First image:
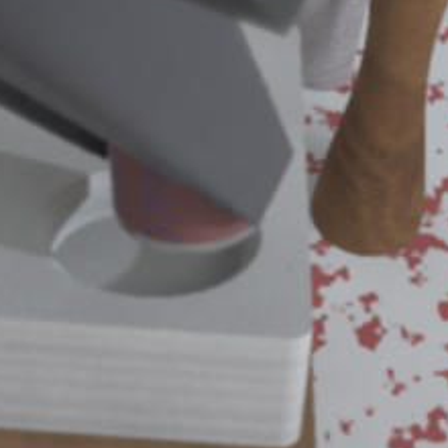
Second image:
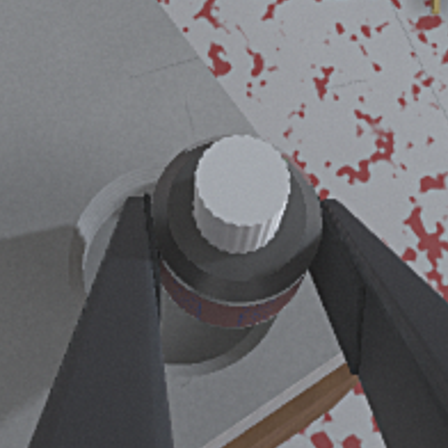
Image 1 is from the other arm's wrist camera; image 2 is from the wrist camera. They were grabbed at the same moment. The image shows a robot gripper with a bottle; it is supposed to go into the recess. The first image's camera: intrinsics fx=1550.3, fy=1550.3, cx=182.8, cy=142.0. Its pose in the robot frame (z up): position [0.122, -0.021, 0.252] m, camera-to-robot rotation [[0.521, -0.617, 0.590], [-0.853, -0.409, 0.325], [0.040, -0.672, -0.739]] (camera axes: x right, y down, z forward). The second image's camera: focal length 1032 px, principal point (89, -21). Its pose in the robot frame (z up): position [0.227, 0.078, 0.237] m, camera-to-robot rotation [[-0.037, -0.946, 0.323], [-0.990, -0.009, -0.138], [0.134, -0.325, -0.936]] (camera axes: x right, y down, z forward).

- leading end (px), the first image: (192, 215)
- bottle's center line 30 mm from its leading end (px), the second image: (241, 186)
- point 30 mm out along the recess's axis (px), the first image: (159, 29)
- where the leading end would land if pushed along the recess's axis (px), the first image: (190, 246)
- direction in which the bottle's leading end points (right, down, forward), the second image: [0.07, 0.48, 0.88]
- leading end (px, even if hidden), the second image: (227, 253)
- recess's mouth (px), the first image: (149, 228)
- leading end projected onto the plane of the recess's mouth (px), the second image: (224, 264)

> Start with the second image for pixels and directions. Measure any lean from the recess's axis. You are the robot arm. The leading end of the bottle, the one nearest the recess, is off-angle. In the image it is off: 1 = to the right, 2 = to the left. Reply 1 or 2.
1

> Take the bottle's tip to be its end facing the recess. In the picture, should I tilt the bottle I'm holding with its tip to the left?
Yes
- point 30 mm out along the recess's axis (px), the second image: (192, 182)
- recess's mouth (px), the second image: (176, 263)

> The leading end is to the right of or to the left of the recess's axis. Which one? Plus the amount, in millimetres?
right, 6 mm

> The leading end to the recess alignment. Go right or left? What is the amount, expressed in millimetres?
left, 6 mm

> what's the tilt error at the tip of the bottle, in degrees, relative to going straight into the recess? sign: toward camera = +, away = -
-5°
